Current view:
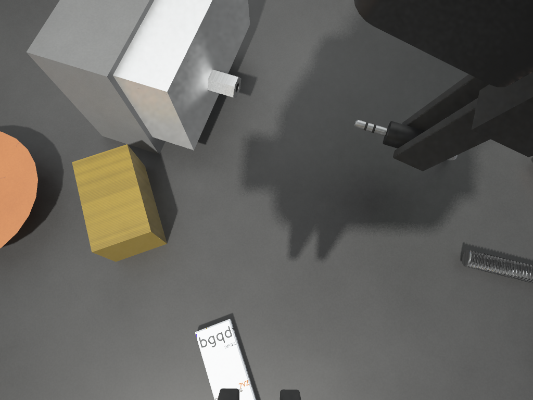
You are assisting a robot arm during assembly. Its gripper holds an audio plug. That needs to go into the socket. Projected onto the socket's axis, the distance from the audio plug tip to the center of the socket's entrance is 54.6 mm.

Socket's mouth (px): (237, 87)
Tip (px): (355, 123)
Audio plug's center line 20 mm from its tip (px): (400, 136)
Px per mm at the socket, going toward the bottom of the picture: 2.3
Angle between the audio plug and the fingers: 75 degrees
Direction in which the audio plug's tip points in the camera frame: [-0.94, -0.31, 0.12]
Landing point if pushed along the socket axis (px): (237, 88)
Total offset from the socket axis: 0 mm
